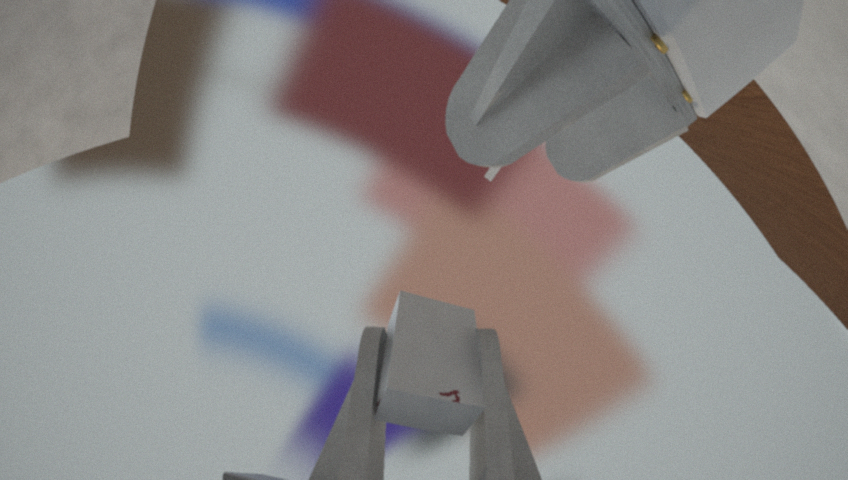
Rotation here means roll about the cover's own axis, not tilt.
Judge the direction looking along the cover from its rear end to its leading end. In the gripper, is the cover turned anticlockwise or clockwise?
clockwise

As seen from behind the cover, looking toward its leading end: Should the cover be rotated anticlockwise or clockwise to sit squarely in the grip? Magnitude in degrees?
18 deg anticlockwise

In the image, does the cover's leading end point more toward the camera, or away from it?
away
